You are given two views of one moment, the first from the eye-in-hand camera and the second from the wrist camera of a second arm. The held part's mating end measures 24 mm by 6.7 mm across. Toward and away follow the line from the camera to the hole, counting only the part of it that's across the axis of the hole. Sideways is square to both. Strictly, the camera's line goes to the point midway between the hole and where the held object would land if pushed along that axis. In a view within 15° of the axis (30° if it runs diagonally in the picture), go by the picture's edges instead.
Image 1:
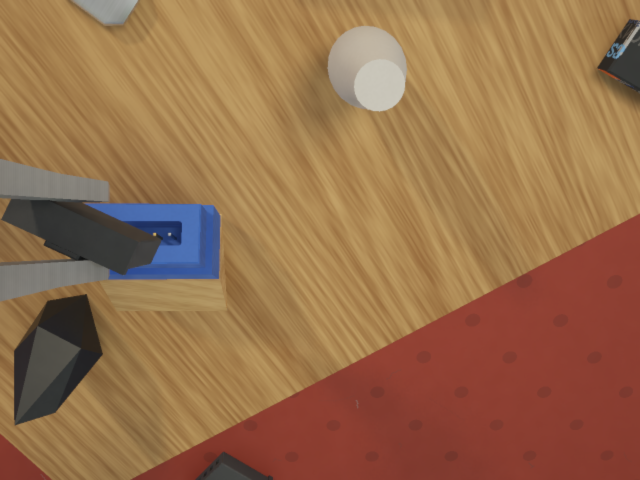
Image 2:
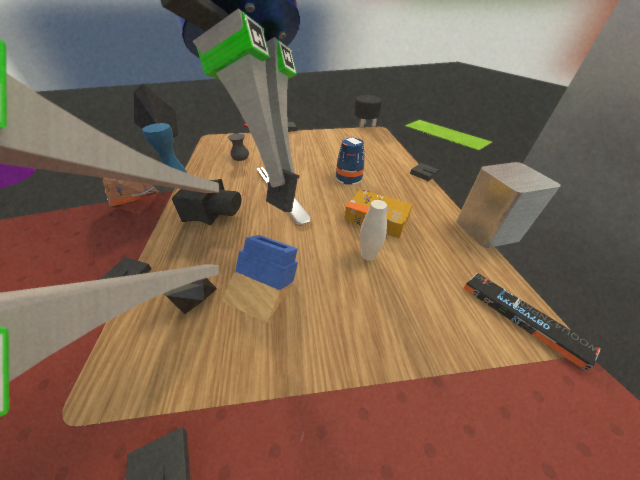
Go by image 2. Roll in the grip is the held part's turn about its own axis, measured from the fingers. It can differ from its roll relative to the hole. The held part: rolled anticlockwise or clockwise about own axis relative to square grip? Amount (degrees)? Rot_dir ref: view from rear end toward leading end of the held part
Clockwise, 25 deg

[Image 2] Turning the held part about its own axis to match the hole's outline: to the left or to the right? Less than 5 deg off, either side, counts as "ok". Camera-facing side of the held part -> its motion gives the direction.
Right

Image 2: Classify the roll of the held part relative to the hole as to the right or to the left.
Left

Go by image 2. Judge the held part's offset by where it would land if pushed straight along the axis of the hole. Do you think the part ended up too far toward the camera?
Yes

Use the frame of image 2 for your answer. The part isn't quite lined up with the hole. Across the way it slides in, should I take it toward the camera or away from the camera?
away

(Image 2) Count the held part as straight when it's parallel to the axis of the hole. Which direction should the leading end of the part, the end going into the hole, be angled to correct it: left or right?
left

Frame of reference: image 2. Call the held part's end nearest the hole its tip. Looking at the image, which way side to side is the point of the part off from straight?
Right

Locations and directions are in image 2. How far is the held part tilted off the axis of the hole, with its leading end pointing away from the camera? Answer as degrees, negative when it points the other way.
9

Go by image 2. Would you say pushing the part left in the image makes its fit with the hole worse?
Yes

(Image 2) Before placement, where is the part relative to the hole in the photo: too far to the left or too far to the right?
It's too far to the left.
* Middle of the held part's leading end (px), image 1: (109, 230)
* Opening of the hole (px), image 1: (138, 233)
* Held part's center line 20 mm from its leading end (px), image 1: (79, 230)
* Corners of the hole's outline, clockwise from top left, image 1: (96, 221), (182, 221), (181, 245), (94, 245)
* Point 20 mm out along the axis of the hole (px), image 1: (117, 219)
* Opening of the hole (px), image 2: (272, 242)
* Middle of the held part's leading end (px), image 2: (278, 206)
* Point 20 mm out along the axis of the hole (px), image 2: (278, 216)
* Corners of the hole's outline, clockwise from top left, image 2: (255, 238), (261, 237), (288, 247), (284, 248)
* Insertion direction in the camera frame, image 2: [-0.24, 0.95, 0.19]
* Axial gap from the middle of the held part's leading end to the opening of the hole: 28 mm
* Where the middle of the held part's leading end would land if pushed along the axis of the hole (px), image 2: (270, 243)
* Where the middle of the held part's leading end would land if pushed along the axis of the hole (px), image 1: (141, 247)
